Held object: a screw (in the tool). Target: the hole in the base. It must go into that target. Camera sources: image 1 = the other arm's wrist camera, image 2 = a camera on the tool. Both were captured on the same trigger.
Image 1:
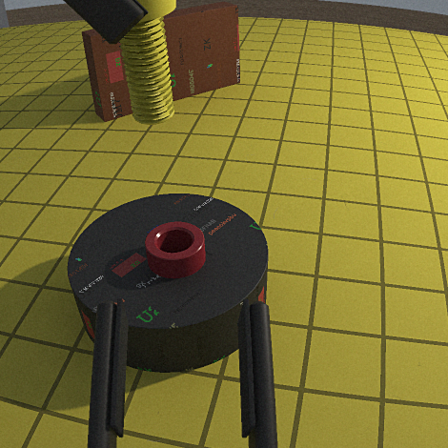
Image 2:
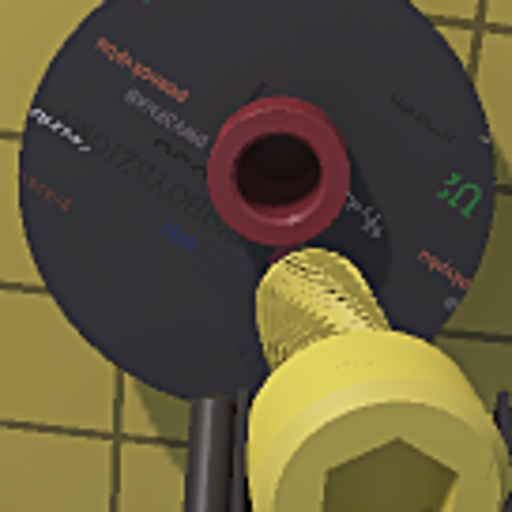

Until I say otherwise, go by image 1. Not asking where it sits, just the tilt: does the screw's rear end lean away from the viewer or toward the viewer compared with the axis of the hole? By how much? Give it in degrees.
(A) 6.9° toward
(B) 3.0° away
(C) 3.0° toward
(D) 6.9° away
A
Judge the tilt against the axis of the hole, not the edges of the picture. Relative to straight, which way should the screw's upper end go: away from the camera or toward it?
Its upper end should go away from the camera.
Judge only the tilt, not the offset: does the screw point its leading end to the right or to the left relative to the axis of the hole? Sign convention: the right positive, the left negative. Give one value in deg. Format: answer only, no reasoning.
1.4
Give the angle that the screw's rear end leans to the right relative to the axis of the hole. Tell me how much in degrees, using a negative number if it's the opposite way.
-1.4
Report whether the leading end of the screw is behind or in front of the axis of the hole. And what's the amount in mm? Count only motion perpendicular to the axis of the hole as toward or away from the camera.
in front, 6 mm
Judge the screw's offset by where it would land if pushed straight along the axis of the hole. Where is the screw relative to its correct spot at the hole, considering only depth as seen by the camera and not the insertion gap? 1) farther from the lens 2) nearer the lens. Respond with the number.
2
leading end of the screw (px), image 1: [153, 114]
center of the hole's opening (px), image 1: [174, 239]
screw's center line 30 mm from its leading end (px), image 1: [143, 41]
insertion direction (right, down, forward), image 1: [0.07, 0.75, 0.66]
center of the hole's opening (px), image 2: [278, 178]
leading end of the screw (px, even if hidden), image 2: [311, 302]
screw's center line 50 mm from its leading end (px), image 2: [377, 478]
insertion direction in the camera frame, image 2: [-0.07, -0.34, 0.94]
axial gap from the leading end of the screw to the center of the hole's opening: 66 mm
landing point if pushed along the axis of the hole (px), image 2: [310, 182]
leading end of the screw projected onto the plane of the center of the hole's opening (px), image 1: [170, 247]
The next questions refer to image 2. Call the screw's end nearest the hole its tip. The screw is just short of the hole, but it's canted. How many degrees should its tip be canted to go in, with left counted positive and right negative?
-7.0°
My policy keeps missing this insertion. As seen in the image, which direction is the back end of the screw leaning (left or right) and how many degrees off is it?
Right, 7.0 degrees
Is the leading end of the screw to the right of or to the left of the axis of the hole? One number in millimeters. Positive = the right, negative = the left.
6
